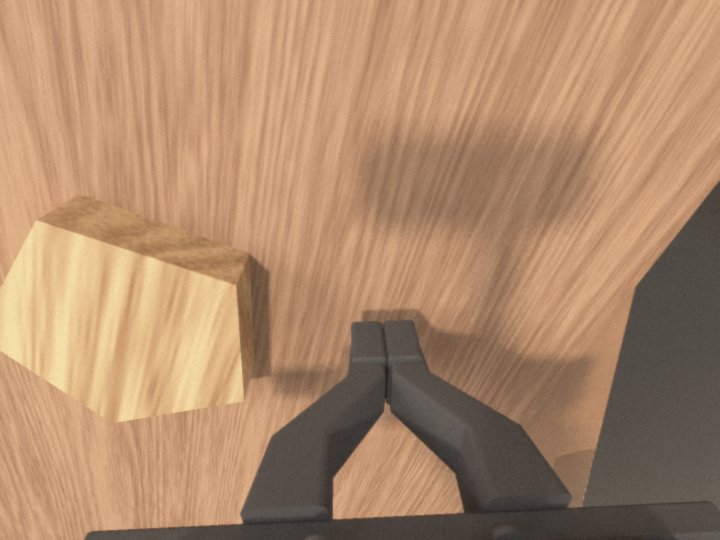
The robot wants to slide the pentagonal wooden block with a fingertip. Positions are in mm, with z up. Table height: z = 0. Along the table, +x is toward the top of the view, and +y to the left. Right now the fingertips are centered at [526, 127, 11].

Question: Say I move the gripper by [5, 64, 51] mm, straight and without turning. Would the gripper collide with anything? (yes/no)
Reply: no
